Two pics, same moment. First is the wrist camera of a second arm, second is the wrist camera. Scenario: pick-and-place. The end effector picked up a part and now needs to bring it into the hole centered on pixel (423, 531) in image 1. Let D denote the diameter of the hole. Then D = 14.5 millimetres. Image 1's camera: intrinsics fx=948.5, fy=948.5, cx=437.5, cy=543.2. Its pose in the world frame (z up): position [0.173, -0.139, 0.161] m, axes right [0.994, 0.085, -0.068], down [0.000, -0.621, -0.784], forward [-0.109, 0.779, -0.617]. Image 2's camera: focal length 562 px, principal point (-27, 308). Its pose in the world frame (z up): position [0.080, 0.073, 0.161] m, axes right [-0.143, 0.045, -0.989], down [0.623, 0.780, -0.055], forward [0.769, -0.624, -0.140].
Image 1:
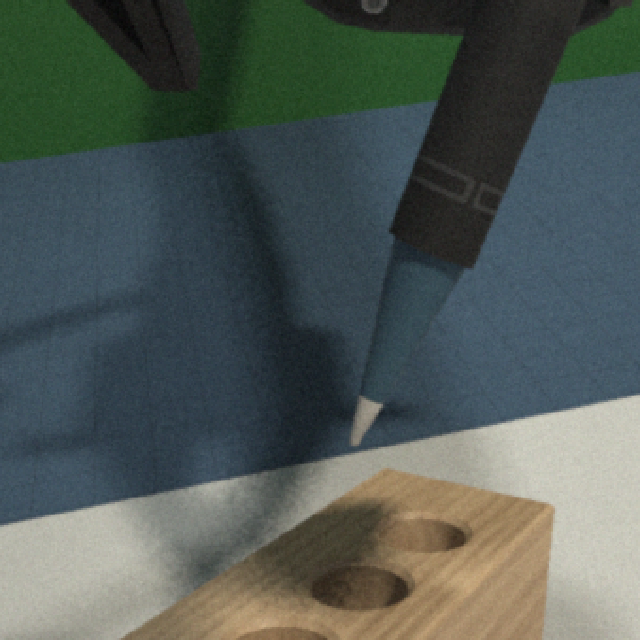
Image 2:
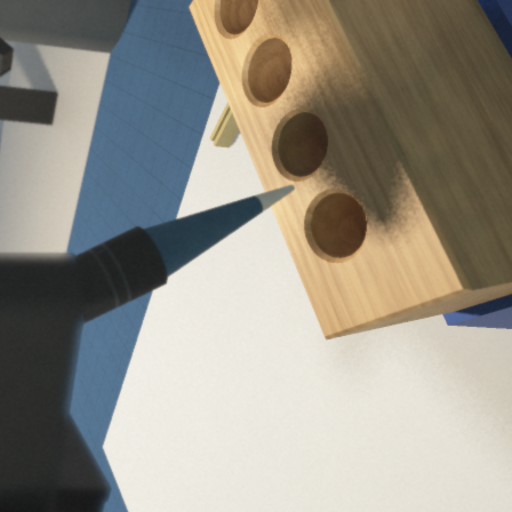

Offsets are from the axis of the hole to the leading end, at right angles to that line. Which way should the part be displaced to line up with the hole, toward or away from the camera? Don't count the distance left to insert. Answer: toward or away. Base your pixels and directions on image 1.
away
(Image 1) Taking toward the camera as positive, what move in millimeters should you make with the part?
-1.3 mm
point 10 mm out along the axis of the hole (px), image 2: (295, 232)
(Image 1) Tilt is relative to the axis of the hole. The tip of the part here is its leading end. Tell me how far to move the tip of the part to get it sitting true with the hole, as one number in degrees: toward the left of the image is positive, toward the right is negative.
-21°
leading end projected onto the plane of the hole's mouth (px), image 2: (355, 177)
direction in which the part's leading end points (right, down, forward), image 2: [0.90, -0.43, -0.03]
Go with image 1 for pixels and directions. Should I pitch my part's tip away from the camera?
Yes.
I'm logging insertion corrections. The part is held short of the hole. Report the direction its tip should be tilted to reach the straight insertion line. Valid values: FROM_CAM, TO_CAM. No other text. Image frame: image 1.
FROM_CAM
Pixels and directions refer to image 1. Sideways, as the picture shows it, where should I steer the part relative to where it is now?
Further right
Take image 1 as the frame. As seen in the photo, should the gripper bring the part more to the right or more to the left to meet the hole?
It should bring it more to the right.
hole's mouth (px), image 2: (333, 226)
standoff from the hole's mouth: 15.6 mm
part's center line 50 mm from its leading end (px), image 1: (481, 123)
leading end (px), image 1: (353, 444)
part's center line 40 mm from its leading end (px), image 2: (114, 273)
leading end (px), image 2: (292, 187)
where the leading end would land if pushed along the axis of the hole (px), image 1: (353, 533)
